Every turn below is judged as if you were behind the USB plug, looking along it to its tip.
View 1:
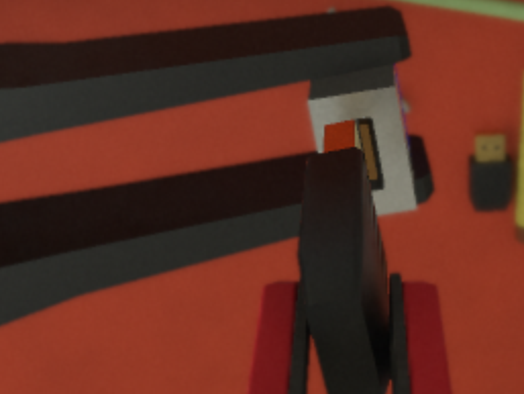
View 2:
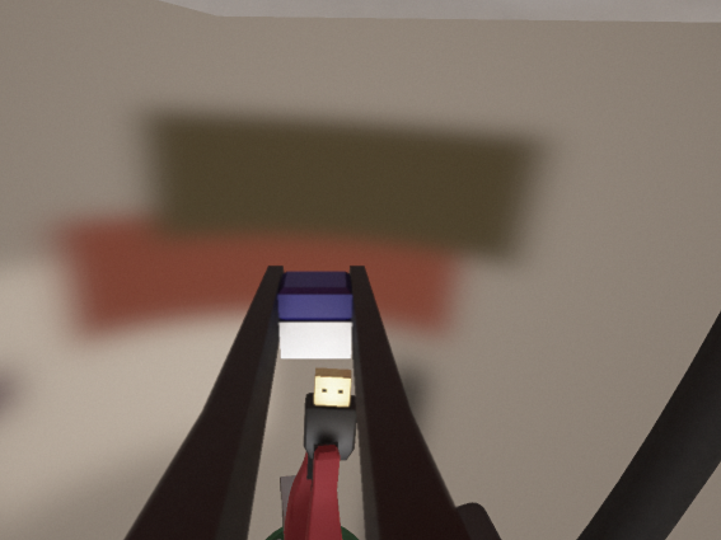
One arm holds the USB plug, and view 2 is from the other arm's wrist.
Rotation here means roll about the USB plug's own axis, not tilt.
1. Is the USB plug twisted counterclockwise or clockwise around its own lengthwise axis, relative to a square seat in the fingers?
counterclockwise
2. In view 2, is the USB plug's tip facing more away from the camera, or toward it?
toward
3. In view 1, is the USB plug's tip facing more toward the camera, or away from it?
away
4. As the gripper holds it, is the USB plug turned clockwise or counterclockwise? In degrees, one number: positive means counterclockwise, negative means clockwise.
12
